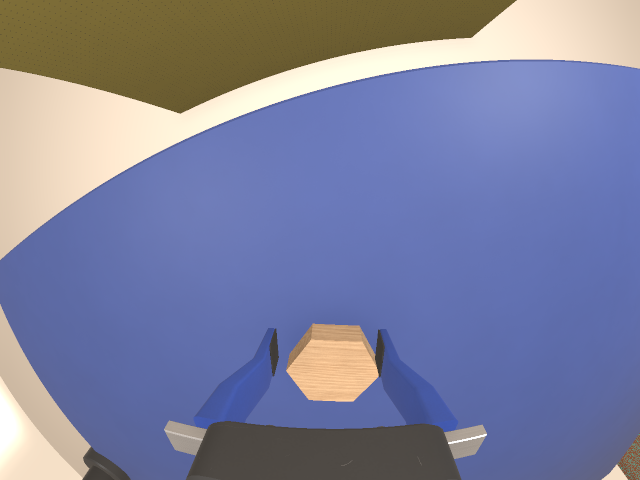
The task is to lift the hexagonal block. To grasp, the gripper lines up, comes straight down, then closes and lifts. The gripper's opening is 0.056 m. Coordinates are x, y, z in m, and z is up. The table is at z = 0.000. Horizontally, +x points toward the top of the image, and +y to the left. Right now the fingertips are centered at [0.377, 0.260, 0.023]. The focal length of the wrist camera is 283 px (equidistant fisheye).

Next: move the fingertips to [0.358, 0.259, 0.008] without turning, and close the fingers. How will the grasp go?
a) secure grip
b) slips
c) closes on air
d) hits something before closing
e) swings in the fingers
d

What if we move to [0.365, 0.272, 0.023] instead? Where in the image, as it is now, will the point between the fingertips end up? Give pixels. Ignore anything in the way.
[306, 361]
